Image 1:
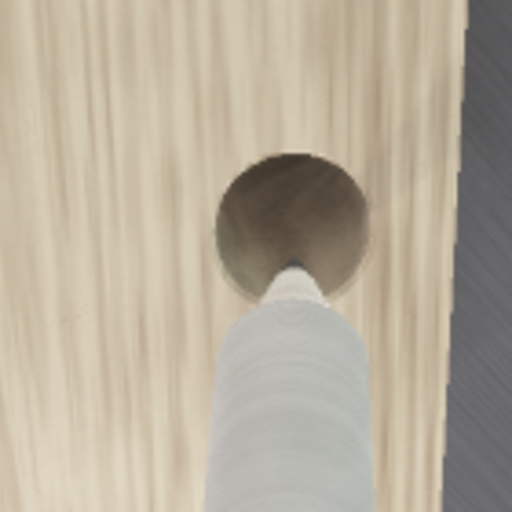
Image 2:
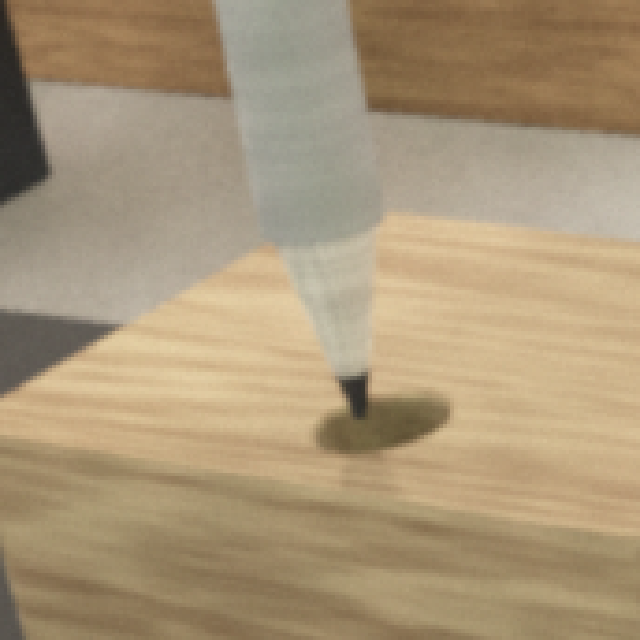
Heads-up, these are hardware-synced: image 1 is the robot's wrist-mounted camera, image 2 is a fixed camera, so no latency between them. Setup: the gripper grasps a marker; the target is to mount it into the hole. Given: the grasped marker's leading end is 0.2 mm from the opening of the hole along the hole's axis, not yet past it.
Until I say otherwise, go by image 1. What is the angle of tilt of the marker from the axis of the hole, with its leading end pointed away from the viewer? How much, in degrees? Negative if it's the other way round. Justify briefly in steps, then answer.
If it were straight, the marker would be seen about 24° from end-on
It's seen about 24° from end-on
Its back end leans 24 - 24 = 0°
Answer: 0
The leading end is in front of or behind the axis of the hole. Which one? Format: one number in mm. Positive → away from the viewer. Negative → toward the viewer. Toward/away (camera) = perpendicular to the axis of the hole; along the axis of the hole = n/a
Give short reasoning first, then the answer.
Image 1: leading end at x=294, y=264, hole at x=293, y=233
Image 2: leading end at x=360, y=417, hole at x=382, y=421
Let g be the gap along the axis, d the offset away from image 1's camera, and s the offset to the right in image 1
s ≈ -0.2 mm
In image 1 it looks 3.3 mm out along the axis: 0.4 g + 0.92 d = 3.3
In image 2 it looks 1.1 mm out along the axis: 0.93 g + 0.24 d - 0.28 s = 1.1
Solving: g = 0.2 mm, d = 3.5 mm
Answer: 3.5
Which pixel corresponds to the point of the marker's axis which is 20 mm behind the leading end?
x=292, y=344
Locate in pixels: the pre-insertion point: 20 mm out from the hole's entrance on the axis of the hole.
x=301, y=312
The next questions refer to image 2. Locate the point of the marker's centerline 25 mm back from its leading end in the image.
x=325, y=232
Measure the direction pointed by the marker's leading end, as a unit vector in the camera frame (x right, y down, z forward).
[0.12, 0.88, 0.45]
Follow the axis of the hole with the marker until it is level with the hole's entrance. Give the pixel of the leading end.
x=361, y=419
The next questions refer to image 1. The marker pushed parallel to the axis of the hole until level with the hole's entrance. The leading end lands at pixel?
x=294, y=263
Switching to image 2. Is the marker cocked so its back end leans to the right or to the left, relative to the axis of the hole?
right
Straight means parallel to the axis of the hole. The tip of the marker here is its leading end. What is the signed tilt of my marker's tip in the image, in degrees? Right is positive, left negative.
-2°
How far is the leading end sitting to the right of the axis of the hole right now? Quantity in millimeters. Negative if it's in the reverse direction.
-2.5
